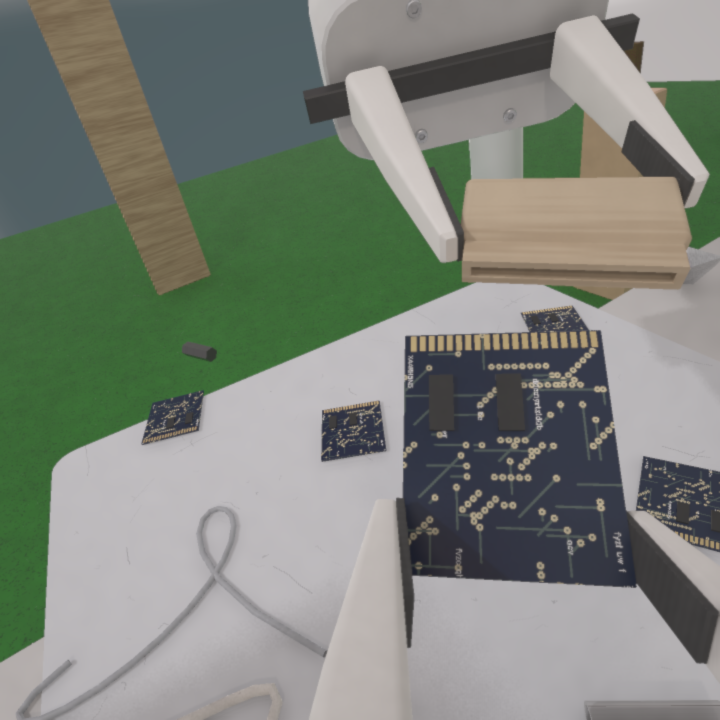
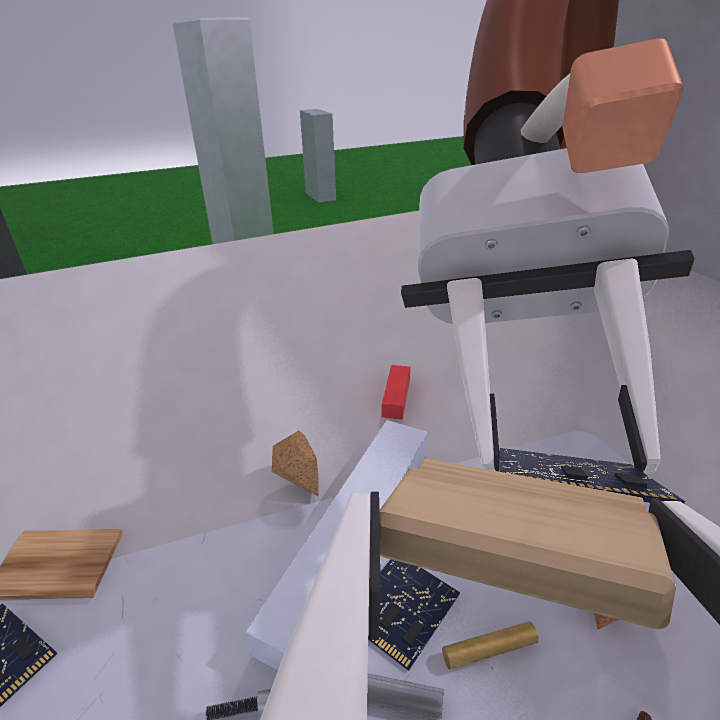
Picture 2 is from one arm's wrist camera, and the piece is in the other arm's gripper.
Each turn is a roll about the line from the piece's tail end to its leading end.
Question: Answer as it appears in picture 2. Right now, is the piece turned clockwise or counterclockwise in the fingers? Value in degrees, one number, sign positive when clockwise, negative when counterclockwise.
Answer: 9.6
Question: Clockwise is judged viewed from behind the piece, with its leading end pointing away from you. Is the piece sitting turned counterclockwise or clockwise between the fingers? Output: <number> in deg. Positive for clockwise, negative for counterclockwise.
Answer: -9.6
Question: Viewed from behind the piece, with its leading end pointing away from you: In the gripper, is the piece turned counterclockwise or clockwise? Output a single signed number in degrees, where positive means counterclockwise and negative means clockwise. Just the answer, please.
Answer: 9.6
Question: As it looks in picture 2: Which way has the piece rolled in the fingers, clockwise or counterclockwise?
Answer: Clockwise
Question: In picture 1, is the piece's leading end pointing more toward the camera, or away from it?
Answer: Away
